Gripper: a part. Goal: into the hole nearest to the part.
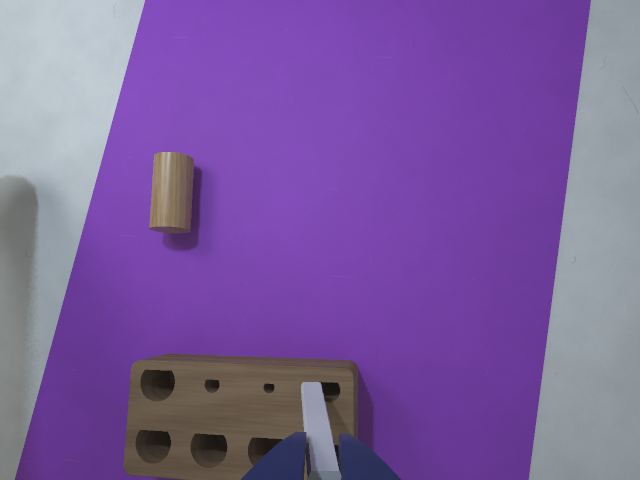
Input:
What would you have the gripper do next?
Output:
Tilt the part's rear end 13 degrees left and 8 degrees up in the image, pivoting on its tip. Move the part 8.7 mm right and 2.3 mm down in the image. Then slide it straight in.

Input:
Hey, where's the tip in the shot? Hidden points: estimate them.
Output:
(311, 388)

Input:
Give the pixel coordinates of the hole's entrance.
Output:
(328, 390)

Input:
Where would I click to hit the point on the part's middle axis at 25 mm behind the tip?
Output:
(313, 405)

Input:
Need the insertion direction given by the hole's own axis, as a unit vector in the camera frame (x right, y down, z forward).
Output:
[0.15, 0.15, 0.98]

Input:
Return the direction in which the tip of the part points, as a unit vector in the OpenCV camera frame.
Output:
[-0.07, 0.01, 1.00]

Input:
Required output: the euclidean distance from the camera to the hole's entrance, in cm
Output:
25.8 cm

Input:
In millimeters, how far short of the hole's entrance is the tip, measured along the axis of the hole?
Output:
Hard to tell when looking along the axis: probably 0 to 19 mm. A side view would help.

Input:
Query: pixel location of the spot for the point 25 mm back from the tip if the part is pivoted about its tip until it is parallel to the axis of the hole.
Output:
(302, 397)

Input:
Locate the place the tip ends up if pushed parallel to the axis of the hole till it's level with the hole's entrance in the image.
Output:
(313, 385)

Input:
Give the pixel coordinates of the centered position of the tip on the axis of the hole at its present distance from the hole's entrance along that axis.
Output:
(326, 392)
